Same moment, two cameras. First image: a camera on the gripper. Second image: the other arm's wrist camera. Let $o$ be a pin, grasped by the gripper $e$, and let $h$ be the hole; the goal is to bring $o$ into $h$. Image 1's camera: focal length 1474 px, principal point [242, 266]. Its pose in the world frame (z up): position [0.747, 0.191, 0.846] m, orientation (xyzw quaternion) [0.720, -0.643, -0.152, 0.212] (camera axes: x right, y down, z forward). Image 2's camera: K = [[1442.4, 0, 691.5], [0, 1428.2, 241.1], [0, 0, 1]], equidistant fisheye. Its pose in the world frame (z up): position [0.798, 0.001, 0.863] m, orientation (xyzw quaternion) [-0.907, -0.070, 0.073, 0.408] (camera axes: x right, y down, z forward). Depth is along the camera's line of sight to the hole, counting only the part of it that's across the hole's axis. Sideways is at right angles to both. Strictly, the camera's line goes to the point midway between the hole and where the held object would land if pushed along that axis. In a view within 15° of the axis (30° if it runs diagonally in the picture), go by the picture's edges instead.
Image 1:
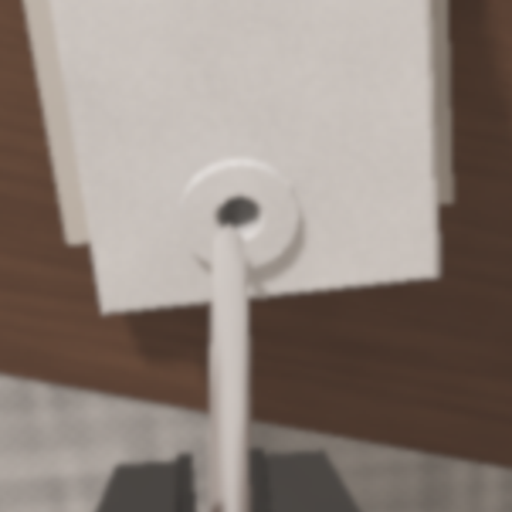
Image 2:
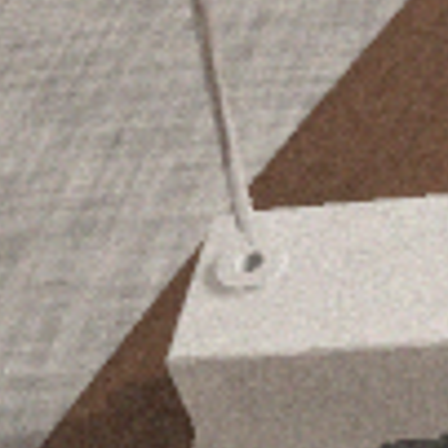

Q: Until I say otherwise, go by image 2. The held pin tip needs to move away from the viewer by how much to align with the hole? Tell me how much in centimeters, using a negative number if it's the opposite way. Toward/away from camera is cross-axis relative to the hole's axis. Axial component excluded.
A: -0.1

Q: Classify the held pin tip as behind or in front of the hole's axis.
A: Behind

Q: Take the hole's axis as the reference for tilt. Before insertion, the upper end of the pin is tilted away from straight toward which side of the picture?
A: Right

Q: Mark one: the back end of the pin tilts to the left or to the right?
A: right

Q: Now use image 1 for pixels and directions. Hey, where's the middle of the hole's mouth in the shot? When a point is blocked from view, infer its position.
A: [239, 218]

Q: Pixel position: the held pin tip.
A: [229, 225]

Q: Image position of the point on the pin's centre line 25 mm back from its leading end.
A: [229, 326]

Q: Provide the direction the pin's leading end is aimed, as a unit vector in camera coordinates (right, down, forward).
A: [-0.01, -0.42, 0.91]

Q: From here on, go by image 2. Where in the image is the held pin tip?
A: [250, 246]

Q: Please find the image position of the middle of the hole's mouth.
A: [249, 261]

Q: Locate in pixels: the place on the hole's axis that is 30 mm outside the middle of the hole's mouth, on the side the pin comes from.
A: [205, 135]

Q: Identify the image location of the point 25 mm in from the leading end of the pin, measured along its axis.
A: [226, 137]

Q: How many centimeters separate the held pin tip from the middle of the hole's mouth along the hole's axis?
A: 0.3 cm

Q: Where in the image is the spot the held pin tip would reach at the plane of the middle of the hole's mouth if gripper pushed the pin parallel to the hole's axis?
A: [254, 257]

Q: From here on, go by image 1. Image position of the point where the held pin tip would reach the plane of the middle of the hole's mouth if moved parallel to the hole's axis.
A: [228, 214]
